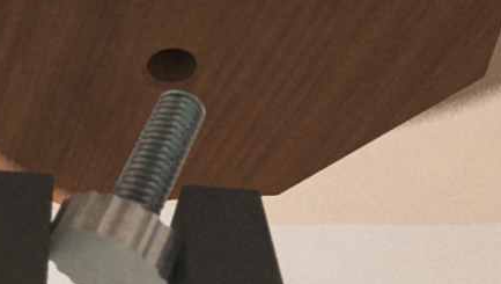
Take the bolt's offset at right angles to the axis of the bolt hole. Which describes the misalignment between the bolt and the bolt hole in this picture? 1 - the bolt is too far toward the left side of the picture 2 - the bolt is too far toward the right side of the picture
2
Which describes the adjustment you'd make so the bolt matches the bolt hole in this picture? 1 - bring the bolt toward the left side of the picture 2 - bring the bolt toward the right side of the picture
1
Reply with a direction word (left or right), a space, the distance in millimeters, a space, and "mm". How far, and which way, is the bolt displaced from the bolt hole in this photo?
right 1.1 mm
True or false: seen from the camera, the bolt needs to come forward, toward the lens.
False
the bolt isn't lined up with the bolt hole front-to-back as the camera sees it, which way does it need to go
back, away from the camera
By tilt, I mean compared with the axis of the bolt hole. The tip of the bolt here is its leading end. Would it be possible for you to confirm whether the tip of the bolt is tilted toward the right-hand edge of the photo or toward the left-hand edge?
It is tilted toward the right-hand edge.
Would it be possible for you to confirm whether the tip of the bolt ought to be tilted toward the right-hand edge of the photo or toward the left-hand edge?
It ought to be tilted toward the left-hand edge.
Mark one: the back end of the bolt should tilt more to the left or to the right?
right
